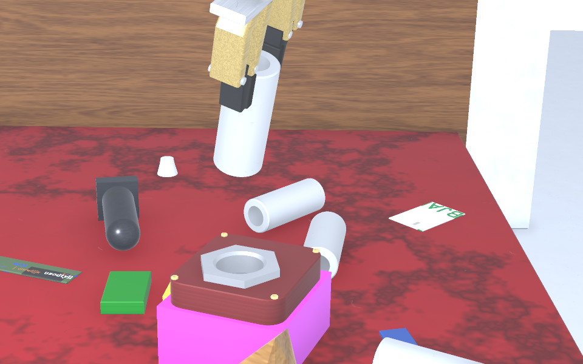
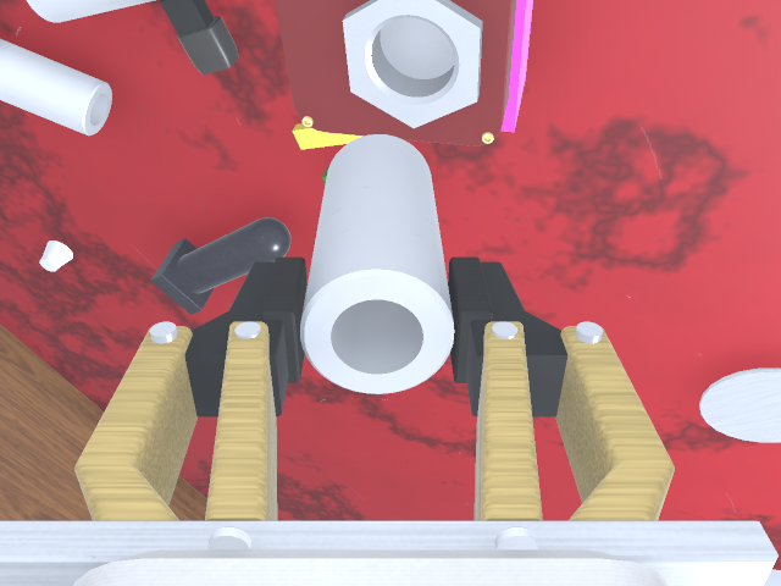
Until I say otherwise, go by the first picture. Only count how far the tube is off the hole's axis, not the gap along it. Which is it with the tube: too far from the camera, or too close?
Too close to the camera, 7.1 mm.

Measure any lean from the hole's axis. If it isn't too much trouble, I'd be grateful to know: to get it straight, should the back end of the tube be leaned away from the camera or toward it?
Away

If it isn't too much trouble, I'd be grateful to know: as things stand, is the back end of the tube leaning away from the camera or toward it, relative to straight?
Toward

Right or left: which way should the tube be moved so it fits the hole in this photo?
right

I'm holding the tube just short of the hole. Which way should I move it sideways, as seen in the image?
Right.

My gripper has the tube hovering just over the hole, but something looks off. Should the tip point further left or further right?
Further right.
